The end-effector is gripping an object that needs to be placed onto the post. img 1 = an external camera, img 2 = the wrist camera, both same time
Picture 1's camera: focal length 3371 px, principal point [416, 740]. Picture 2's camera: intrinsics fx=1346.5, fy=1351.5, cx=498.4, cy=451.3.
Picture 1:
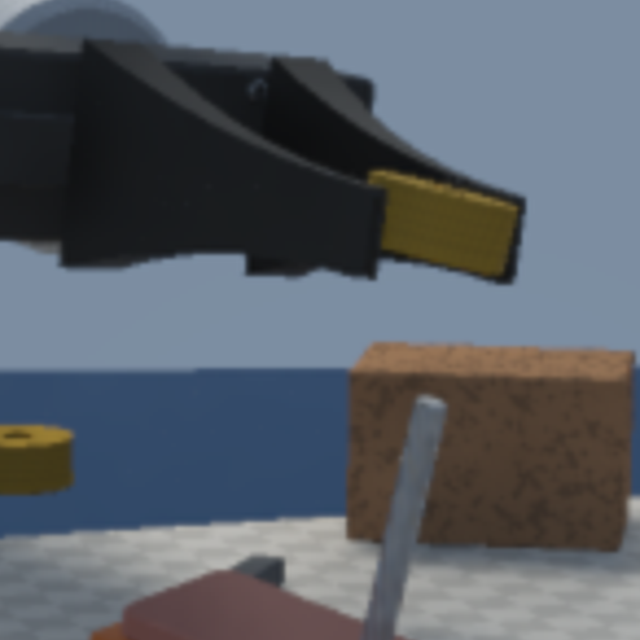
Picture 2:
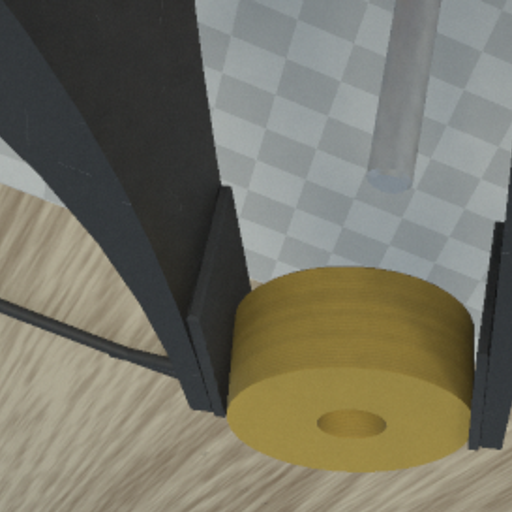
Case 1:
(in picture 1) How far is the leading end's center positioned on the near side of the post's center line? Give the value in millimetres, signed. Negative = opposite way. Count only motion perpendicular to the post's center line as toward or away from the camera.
-8.5
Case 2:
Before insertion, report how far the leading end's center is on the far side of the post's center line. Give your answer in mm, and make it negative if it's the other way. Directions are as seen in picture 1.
+8.5
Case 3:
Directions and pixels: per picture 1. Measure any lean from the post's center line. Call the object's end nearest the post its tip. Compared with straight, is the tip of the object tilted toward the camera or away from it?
The tip is tilted 10° toward the camera.
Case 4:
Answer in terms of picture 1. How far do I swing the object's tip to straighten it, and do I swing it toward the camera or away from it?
10°, away from the camera
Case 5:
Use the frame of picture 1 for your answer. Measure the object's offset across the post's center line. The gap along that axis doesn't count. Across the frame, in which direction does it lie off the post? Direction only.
left
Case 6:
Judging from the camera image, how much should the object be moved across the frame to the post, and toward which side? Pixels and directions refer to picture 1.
6.6 mm toward the right
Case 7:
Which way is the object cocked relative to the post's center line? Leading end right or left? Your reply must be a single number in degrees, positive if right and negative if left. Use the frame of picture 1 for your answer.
-1
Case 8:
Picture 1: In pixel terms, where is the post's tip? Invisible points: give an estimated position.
[431, 401]
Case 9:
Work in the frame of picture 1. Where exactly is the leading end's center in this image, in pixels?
[428, 255]
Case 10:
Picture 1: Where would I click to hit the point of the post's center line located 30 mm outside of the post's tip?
[467, 247]
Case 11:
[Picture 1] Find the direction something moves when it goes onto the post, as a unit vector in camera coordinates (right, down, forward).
[-0.22, 0.90, 0.37]
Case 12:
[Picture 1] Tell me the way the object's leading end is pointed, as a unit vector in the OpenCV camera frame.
[-0.25, 0.95, 0.20]
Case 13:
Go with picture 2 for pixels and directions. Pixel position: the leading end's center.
[355, 327]
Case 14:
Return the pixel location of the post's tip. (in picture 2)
[388, 184]
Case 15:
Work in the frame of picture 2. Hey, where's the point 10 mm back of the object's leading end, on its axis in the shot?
[352, 403]
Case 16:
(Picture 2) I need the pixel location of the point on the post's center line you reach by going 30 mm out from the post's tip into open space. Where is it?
[354, 398]
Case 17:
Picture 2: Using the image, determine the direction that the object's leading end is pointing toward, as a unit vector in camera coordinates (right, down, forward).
[-0.01, -0.92, 0.40]
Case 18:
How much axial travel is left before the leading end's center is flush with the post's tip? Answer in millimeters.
24.8 mm
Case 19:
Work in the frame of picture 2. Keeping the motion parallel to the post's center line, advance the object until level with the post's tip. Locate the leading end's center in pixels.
[386, 142]
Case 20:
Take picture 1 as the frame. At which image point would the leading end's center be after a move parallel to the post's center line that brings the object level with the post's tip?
[400, 381]
